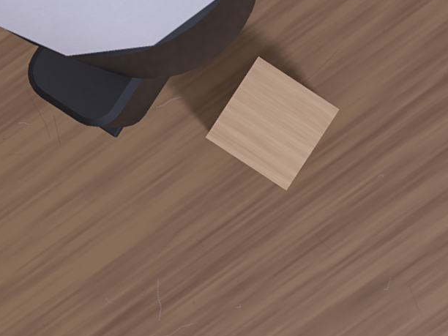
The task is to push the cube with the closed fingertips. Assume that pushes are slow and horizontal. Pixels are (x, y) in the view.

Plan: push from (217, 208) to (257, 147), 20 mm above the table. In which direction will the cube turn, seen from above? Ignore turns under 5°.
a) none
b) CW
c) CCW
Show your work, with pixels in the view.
In the view, it goes mostly up.
The center of mass is at (272, 123).
The push's line passes through the center of mass.
Pushing up, through the center of mass, slides it with almost no turn.
Answer: a
